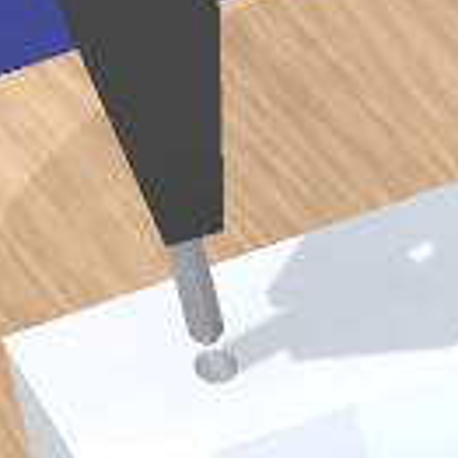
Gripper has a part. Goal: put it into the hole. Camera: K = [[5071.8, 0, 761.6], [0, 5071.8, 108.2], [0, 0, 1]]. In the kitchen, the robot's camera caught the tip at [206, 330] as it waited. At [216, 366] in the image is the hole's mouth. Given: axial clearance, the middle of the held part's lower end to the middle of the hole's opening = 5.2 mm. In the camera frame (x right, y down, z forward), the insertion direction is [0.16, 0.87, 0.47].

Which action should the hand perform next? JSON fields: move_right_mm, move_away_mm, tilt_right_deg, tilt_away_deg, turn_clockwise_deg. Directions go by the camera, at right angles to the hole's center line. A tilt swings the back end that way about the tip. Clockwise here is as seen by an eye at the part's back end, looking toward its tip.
{"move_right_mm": 0.1, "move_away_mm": 0.0, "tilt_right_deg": 0, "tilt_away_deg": 0, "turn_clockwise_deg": -8}
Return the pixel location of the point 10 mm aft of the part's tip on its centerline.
[188, 258]
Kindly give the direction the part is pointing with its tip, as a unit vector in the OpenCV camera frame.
[0.16, 0.87, 0.47]
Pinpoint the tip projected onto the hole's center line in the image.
[207, 330]
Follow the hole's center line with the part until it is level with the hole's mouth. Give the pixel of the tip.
[215, 366]
